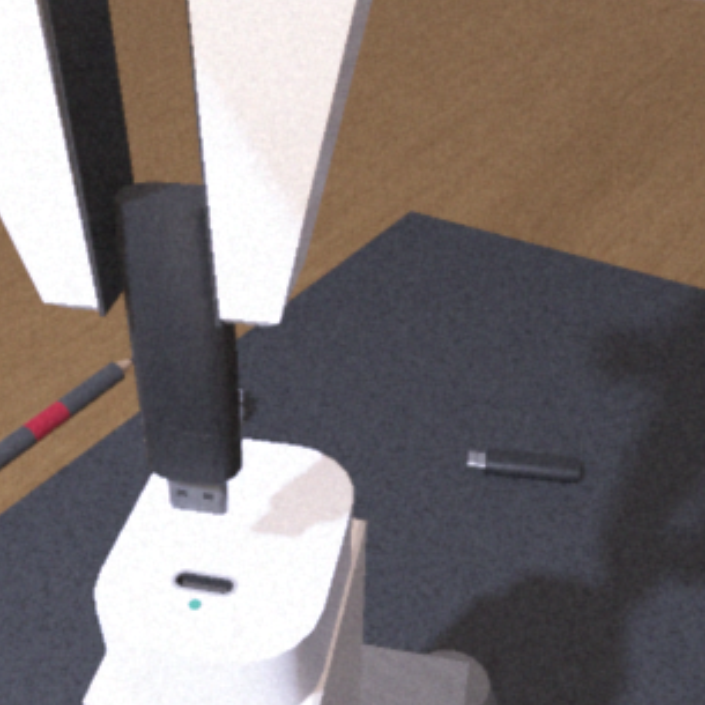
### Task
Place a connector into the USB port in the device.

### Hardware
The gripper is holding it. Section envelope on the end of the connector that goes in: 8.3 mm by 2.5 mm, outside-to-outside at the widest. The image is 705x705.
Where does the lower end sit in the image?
(199, 507)
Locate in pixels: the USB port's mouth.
(204, 583)
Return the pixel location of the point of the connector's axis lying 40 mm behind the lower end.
(171, 219)
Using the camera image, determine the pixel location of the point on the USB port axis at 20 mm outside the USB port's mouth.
(190, 476)
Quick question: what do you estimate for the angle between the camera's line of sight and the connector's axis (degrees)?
50°
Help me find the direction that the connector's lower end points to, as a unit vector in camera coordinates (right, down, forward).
[0.03, 0.79, 0.61]
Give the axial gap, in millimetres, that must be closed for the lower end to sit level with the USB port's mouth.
14.0 mm
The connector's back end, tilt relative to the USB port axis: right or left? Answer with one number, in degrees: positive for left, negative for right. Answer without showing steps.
-1
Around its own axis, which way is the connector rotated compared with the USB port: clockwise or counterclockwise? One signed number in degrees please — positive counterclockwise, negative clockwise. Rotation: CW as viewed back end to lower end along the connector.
+1
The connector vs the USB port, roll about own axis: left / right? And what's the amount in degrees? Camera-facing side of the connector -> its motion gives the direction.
Right, 1°
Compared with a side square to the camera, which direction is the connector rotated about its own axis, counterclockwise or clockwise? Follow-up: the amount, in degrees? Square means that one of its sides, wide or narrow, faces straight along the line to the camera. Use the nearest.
Clockwise, 21°
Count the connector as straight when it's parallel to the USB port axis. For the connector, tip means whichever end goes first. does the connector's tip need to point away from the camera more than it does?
yes
